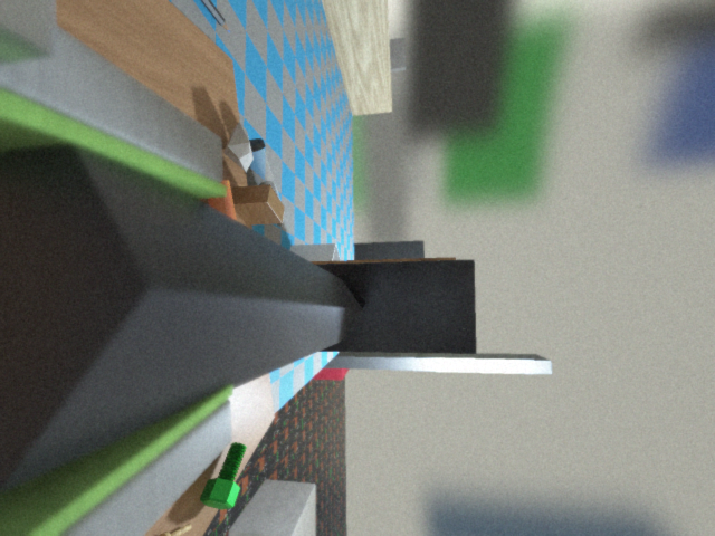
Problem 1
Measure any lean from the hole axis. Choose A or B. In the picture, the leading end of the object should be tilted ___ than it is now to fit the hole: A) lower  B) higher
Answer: B
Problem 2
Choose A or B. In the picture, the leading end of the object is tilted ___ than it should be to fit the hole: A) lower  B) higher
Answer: A
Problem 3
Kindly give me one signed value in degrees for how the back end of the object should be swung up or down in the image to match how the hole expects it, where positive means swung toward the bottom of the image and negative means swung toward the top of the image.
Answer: +10°
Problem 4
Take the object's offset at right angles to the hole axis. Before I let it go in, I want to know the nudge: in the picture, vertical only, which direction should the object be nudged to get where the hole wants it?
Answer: Up
